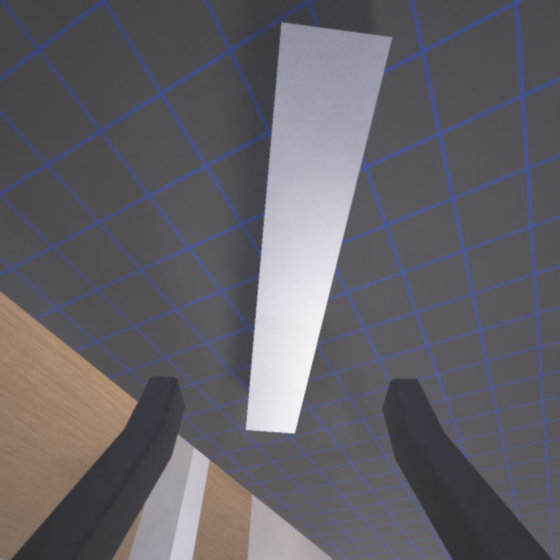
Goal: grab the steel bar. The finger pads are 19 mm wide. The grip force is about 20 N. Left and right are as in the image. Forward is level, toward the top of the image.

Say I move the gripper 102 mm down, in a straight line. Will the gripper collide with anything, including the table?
Yes.

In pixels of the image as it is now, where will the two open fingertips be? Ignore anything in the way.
[223, 245] and [344, 245]

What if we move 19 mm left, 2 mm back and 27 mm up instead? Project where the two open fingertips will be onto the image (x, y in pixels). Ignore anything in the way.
[94, 477] and [340, 480]

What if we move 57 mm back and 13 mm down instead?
[208, 441] and [357, 443]

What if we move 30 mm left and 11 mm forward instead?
[86, 372] and [301, 374]

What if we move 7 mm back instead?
[185, 405] and [382, 407]

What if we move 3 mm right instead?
[190, 393] and [394, 395]

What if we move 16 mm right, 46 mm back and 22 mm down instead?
[241, 411] and [389, 413]

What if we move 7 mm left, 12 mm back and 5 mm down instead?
[170, 401] and [357, 403]

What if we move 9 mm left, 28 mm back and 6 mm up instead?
[165, 451] and [351, 453]
